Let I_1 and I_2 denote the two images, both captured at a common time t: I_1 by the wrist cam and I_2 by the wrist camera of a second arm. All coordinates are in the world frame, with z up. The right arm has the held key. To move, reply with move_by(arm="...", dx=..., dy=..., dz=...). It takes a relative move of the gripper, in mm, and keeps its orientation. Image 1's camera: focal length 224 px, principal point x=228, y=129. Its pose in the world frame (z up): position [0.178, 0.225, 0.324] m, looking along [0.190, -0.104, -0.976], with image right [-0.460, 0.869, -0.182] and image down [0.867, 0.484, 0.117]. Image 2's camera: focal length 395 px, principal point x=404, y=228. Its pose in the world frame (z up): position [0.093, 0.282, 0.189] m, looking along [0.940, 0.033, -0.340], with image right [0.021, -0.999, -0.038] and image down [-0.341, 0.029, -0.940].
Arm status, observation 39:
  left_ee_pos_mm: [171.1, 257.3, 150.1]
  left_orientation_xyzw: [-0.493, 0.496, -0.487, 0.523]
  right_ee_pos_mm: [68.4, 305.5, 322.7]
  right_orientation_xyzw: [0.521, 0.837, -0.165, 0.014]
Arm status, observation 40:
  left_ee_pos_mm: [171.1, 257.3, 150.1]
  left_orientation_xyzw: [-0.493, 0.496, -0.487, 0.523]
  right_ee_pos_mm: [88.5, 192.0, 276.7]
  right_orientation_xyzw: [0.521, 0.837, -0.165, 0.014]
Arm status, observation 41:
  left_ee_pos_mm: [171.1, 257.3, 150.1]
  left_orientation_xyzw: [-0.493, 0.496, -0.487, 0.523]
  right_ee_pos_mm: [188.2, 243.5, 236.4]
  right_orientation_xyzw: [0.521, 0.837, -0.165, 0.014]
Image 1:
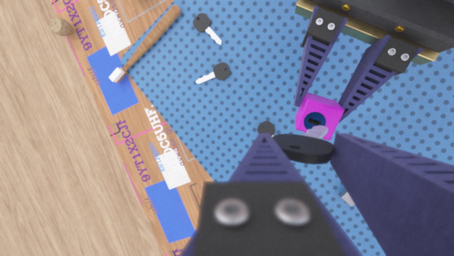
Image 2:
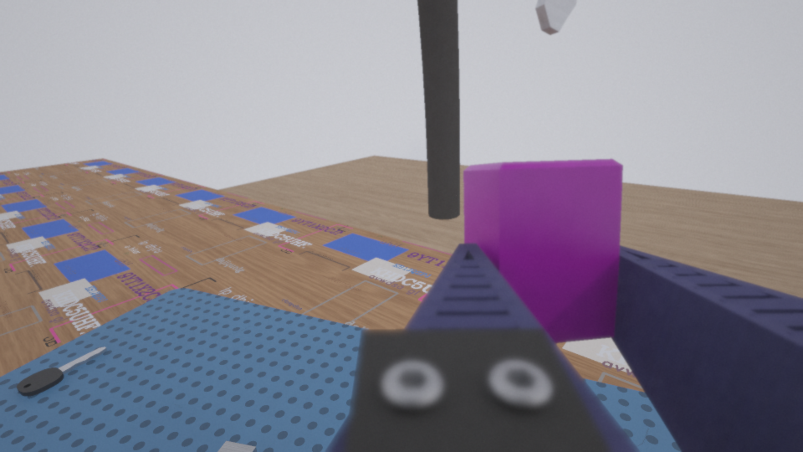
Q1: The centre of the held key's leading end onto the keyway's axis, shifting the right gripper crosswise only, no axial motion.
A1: move_by(arm="right", dx=3.8, dy=0.5, dz=-0.8)
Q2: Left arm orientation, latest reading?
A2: [-0.493, 0.496, -0.487, 0.523]
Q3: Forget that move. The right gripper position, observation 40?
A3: [88.5, 192.0, 276.7]
